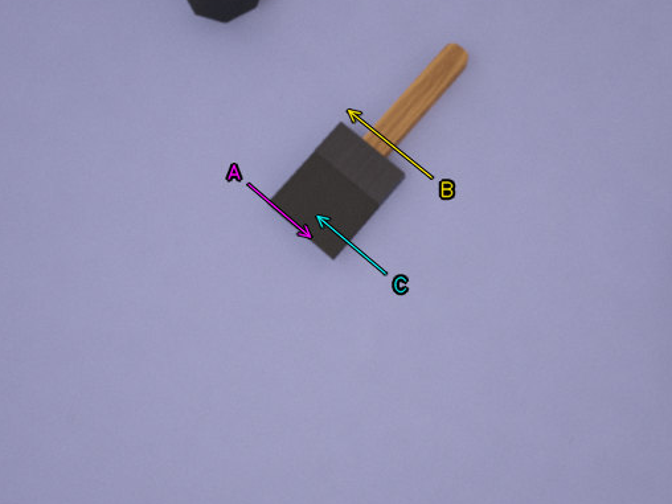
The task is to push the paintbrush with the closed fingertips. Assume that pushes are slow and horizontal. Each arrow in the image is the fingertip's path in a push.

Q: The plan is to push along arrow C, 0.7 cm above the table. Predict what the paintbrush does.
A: It slides, and turns clockwise by about 20° (seen from above).
